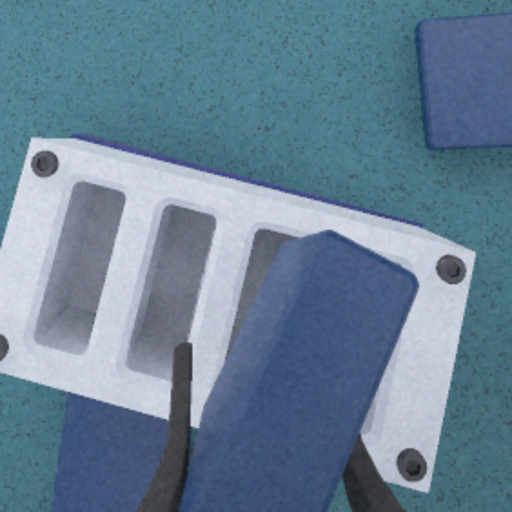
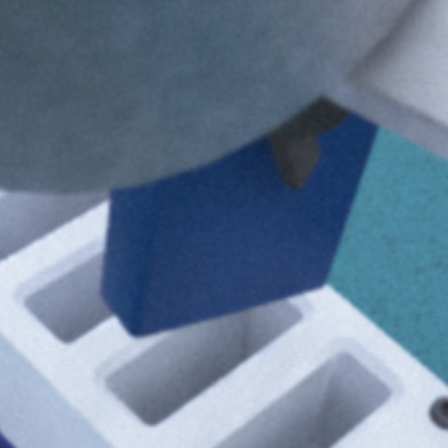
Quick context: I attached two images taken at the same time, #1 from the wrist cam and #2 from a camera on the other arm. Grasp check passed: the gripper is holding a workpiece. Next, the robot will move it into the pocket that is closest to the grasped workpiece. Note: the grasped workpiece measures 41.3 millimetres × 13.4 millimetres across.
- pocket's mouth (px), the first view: (265, 318)
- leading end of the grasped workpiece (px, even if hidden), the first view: (269, 338)
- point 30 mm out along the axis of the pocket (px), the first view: (275, 363)
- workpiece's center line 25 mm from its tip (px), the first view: (276, 355)
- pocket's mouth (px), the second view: (208, 341)
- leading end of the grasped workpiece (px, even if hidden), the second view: (216, 292)
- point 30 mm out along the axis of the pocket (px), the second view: (224, 230)
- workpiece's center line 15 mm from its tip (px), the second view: (231, 223)
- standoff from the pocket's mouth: 14.5 mm
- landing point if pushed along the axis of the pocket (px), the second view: (208, 341)
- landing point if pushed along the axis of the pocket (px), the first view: (265, 319)
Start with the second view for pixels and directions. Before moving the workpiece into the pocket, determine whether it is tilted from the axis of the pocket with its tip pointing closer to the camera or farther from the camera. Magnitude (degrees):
10 deg closer
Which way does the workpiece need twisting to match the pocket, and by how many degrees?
Counterclockwise, 14°
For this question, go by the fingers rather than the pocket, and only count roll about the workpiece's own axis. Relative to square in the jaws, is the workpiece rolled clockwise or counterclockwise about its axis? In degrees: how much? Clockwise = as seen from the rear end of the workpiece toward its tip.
28 deg clockwise
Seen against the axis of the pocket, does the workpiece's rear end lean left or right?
right
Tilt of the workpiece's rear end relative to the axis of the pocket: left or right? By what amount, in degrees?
3 deg right
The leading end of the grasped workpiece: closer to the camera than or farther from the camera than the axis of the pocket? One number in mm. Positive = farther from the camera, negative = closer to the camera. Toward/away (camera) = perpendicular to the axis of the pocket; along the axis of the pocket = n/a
-0.1
